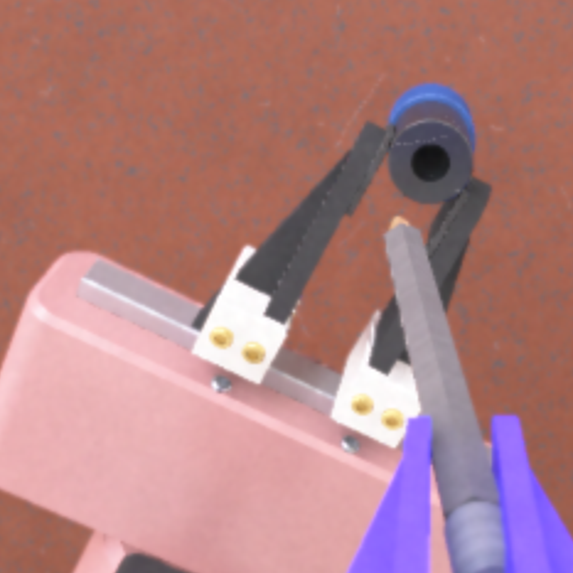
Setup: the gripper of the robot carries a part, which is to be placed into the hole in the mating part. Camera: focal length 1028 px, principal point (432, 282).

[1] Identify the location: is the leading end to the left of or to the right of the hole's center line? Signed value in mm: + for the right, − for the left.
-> -6.6

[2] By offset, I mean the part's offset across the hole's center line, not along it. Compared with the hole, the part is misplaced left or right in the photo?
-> Left

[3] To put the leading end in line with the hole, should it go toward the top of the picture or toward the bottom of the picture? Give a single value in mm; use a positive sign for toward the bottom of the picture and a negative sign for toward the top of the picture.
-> -7.7

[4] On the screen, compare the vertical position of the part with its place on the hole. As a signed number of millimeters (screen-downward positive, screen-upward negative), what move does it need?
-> -7.7 mm

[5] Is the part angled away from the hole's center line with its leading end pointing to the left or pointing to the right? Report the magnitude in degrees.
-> 7.3° left

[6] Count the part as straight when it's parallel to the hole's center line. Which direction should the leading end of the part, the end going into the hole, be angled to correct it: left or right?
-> right

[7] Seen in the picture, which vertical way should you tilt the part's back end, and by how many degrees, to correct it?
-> Up, 7.3°
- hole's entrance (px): (430, 162)
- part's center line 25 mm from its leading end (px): (410, 269)
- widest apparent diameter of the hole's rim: 39 px
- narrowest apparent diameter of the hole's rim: 39 px
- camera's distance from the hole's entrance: 21.3 cm
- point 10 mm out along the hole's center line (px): (430, 173)

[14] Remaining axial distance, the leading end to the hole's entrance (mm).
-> Unclear when looking along the axis: roughly 3 to 25 mm. A look from the side would settle it.
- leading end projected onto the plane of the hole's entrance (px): (398, 199)
